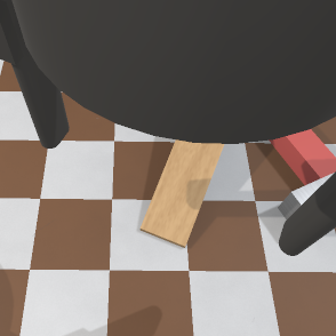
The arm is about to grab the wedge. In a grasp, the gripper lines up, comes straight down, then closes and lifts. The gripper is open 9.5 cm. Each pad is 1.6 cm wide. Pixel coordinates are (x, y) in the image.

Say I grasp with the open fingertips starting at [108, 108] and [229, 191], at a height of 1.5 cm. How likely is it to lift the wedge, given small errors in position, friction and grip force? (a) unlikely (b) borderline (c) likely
b
